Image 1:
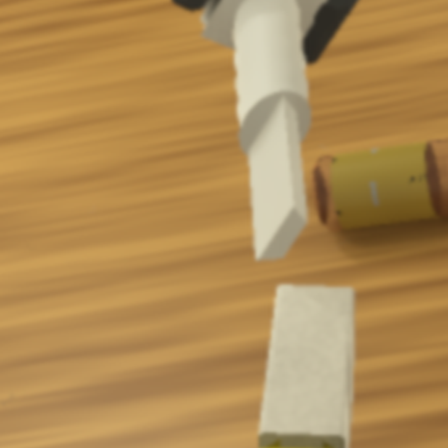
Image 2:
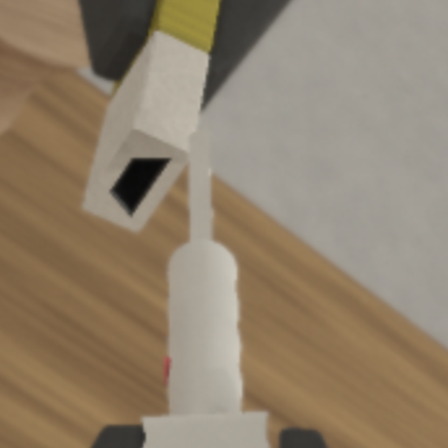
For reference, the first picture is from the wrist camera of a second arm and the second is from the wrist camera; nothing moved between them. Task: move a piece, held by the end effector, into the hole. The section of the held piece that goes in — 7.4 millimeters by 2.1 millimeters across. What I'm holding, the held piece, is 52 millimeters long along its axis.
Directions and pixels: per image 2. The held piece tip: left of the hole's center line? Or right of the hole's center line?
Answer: Right
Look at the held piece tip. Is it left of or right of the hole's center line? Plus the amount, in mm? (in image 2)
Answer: Right, 6 mm
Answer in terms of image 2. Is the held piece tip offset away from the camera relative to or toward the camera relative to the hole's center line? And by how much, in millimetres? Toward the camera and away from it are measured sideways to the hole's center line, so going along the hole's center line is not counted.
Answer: Toward, 9 mm
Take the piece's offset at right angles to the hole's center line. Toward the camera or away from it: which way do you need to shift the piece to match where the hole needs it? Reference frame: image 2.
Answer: Away
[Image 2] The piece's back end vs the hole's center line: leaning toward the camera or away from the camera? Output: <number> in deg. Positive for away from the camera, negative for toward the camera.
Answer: +2
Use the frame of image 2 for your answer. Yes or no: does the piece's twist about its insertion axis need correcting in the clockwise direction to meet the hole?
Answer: Yes
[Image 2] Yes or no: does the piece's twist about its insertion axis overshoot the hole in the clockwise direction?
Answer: No
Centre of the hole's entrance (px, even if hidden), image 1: (316, 339)
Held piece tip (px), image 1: (284, 237)
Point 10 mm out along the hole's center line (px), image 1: (323, 267)
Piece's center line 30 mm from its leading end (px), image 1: (268, 50)
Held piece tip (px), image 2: (199, 151)
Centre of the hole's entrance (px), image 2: (135, 181)
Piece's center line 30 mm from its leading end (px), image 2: (204, 387)
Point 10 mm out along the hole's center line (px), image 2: (121, 246)
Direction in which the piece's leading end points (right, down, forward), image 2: [-0.07, -0.67, 0.74]
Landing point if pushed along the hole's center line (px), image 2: (202, 133)
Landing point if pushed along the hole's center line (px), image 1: (282, 258)
